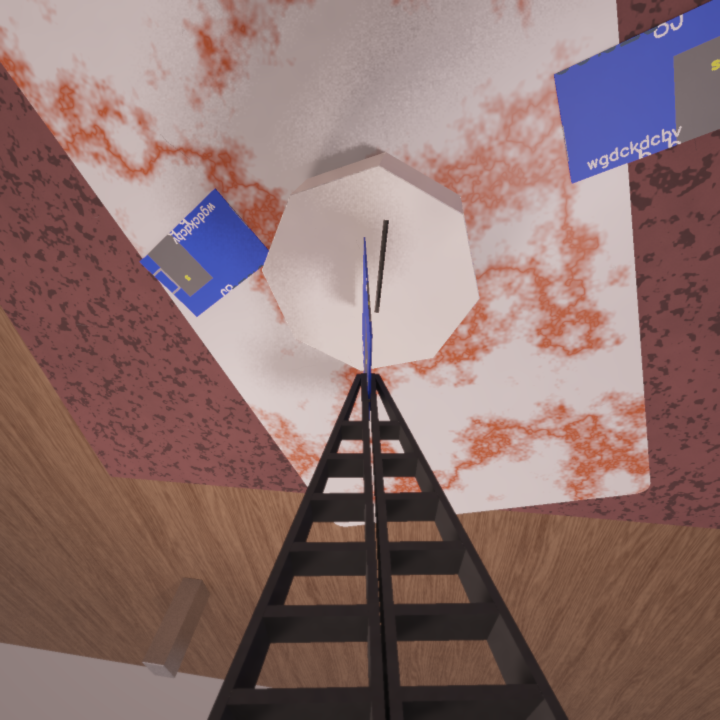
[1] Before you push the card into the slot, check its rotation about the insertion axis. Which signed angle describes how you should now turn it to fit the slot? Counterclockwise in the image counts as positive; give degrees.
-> -3.2°
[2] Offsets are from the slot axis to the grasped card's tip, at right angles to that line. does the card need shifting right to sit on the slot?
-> yes
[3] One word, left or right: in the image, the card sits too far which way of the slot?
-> left
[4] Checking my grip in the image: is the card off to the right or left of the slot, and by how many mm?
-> Left, 6.4 mm
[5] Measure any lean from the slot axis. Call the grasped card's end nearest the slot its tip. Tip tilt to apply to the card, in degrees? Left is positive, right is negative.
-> -9.4°
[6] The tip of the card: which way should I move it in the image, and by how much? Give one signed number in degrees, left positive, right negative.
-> -9.4°
